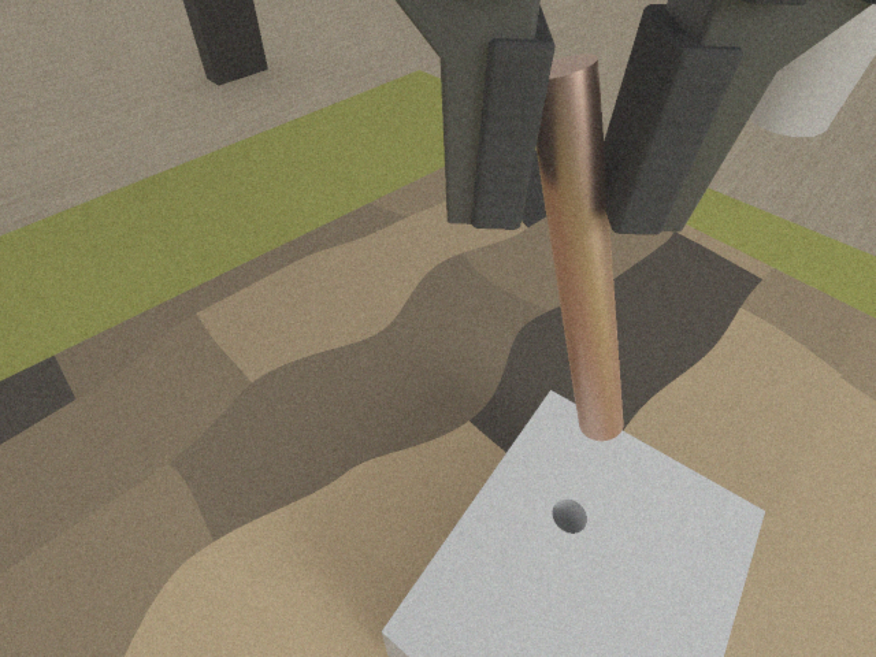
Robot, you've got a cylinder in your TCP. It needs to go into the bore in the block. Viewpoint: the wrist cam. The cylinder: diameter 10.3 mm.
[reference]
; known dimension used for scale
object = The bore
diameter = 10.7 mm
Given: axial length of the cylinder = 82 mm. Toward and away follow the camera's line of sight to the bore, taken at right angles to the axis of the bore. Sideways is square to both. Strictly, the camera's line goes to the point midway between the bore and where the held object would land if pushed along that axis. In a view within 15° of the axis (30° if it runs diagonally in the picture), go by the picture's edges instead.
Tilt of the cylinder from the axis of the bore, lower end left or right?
Right
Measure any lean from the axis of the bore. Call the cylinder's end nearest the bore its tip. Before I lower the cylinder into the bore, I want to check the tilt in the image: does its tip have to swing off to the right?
No
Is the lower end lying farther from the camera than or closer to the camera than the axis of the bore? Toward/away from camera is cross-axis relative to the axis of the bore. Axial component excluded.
Farther
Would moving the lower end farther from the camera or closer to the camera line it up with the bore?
Closer
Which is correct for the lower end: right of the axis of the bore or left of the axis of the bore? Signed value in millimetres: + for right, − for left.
-4.8
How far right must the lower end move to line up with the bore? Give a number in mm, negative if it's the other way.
+4.8
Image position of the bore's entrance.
(569, 515)
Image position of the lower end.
(600, 423)
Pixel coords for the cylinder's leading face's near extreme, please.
(591, 439)
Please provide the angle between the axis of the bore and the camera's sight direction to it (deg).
26°
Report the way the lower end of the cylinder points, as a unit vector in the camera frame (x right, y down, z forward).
[0.28, 0.75, 0.60]
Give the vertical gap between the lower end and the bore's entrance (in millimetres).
47.3 mm
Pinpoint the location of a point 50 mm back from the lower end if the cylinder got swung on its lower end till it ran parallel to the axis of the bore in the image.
(684, 270)
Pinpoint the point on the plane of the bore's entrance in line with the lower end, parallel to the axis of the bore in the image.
(559, 500)
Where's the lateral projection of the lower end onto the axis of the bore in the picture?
(615, 441)
